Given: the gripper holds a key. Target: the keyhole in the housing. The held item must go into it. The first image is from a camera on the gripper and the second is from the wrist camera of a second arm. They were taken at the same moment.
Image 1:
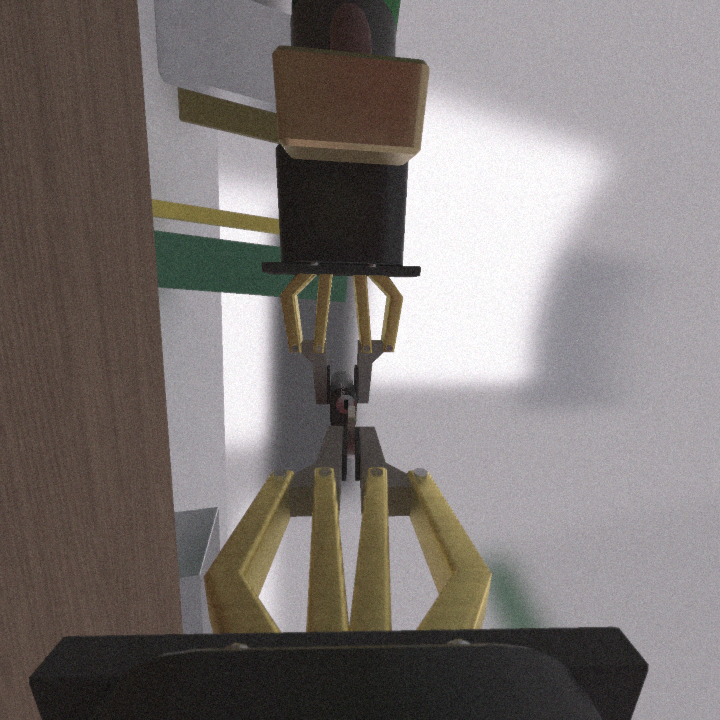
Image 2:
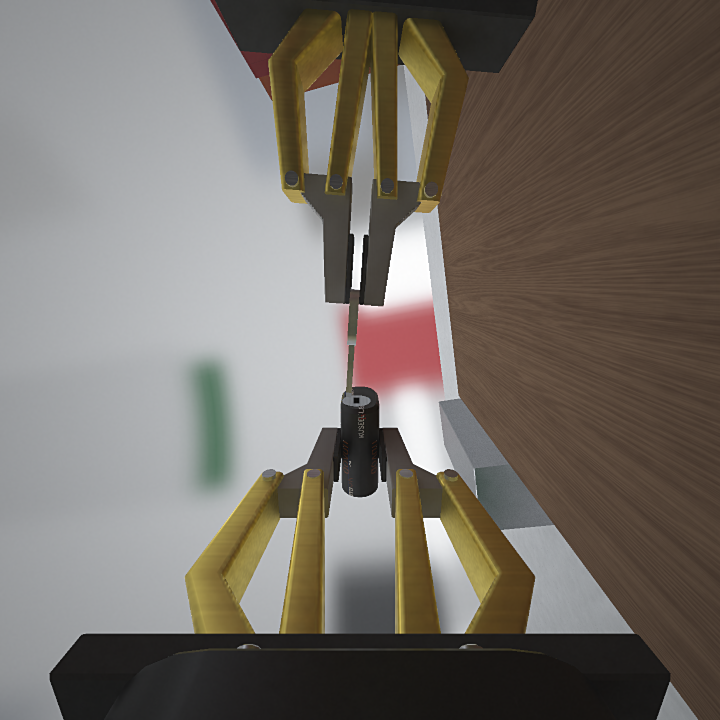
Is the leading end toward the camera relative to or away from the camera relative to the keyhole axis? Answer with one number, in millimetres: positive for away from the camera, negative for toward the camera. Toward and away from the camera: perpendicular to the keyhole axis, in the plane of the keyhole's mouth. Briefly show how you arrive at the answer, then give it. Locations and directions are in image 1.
Image 1: leading end at [351, 404], keyhole at [346, 404]
Image 2: leading end at [348, 396], keyhole at [356, 400]
Let g be the gap along the axis, d the offset away from image 1's camera, and s the offset to the right in image 1
s ≈ 3.5 mm
In image 1 it looks 0.4 mm out along the axis: 0.38 g + 0.92 d - 0.02 s = 0.4
In image 2 it looks 1.9 mm out along the axis: 0.92 g + 0.38 d - 0.05 s = 1.9
Solving: g = 2.5 mm, d = -0.5 mm
Final answer: -0.5

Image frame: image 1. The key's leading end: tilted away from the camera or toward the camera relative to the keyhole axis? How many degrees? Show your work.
If it were straight, the key would be seen about 23° from end-on
It's seen about 22° from end-on
Its back end leans 23 - 22 = 1° toward the camera, so its leading end points away from the camera
Final answer: away, 1°

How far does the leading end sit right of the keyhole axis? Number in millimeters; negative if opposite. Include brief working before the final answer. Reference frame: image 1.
Leading end at [351, 404], keyhole at [346, 404]
Gap along the axis ≈ 2.4 mm
Pushed straight in, it lands at [351, 402]
Its miss has a component of 5.5 px right
Scale that way ≈ 1.58 px/mm
Offset = 5.5 / 1.58 = 3.5 mm
Final answer: 3.5
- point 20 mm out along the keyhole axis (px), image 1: [347, 418]
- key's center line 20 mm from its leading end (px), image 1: [351, 418]
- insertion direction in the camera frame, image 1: [-0.09, -0.23, 0.97]
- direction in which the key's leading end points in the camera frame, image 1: [-0.03, -0.23, 0.97]
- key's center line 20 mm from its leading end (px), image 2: [351, 352]
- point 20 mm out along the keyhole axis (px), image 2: [356, 356]
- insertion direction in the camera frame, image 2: [0.00, 0.97, 0.25]
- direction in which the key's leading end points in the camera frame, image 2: [-0.07, 0.97, 0.25]
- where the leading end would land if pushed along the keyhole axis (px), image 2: [348, 401]

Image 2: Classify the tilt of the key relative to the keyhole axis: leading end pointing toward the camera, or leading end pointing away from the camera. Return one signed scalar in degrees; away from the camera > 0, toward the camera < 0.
0
